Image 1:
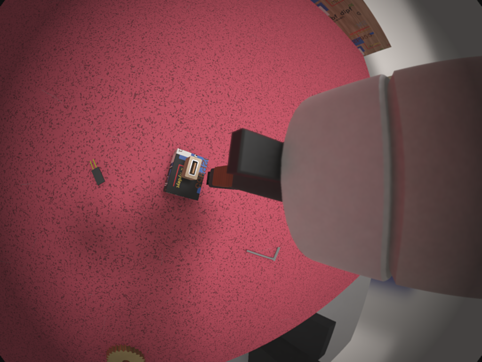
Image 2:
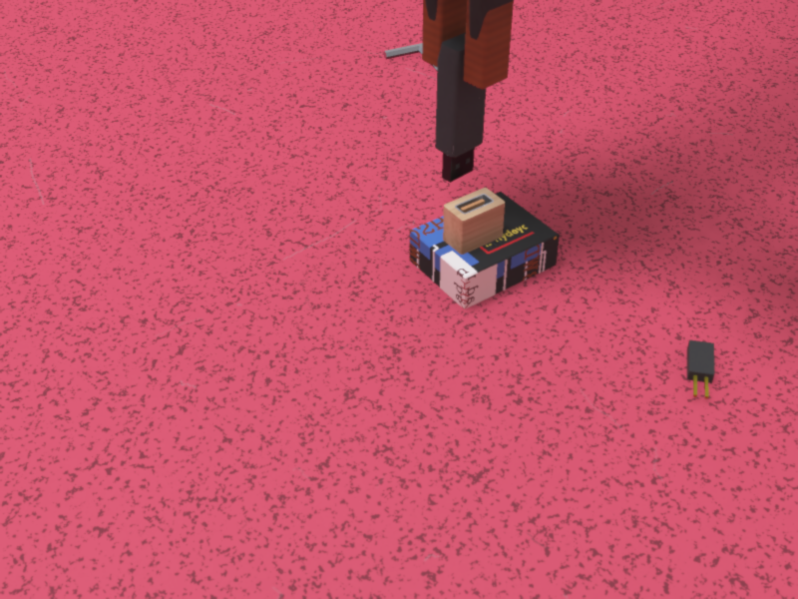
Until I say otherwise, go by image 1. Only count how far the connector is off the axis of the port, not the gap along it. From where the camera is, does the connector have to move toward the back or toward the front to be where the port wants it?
front

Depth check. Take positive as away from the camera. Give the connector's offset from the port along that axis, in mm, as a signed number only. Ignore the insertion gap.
+12.5

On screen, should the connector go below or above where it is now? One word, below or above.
above

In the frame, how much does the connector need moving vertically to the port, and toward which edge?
11.8 mm, toward the top edge

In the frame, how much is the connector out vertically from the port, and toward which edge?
11.8 mm, toward the bottom edge

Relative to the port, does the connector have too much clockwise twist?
No.

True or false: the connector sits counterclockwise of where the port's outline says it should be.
True.
